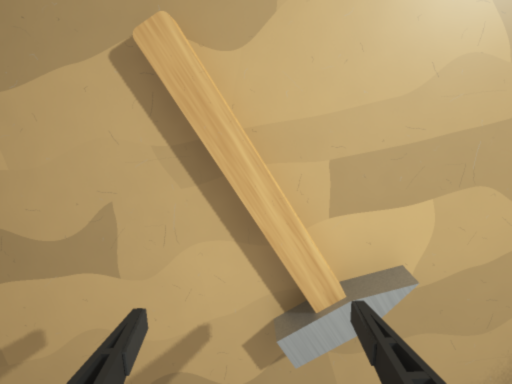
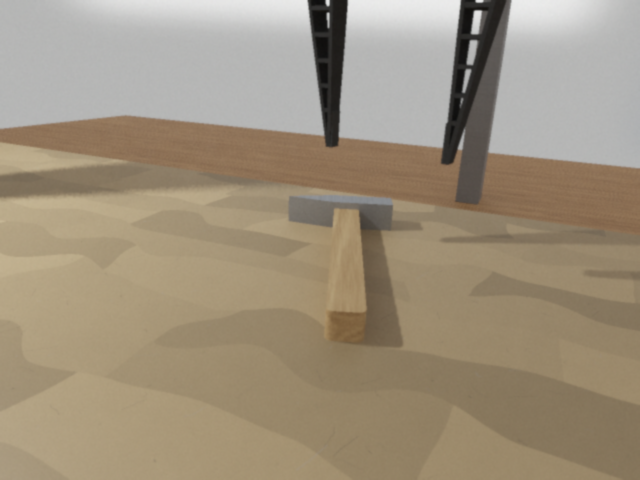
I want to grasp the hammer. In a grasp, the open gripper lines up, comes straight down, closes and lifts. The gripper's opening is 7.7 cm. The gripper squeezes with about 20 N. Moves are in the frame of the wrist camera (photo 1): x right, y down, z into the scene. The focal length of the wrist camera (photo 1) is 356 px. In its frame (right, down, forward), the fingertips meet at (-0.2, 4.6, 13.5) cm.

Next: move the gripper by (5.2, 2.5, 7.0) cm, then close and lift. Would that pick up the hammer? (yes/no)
yes
